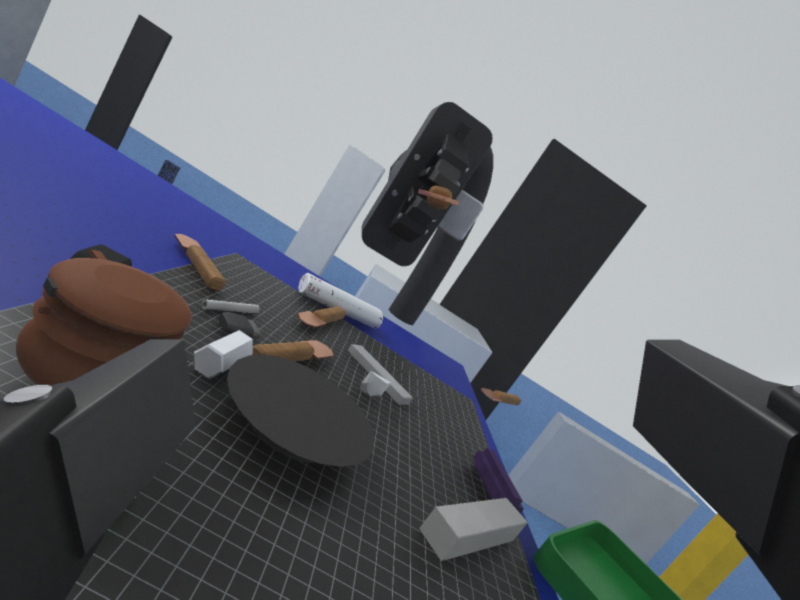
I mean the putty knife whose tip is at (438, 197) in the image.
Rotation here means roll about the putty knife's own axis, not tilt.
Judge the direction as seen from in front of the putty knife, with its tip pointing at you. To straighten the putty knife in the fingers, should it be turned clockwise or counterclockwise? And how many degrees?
Clockwise, 15.5°
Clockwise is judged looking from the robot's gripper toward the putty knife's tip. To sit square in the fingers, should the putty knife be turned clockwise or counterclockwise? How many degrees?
Counterclockwise, 15.5°
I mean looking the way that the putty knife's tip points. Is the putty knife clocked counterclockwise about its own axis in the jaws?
No
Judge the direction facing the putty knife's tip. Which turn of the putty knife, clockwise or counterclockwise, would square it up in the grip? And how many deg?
Clockwise, 15.5°
